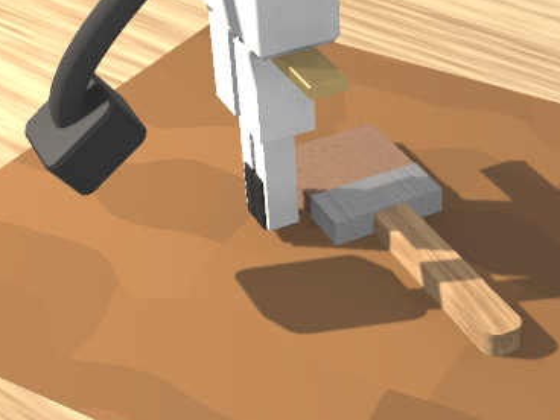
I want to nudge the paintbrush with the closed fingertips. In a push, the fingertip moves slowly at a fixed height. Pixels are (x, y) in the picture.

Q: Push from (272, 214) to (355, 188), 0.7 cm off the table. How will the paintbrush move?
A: It slides, and turns clockwise by about 15° (seen from above).
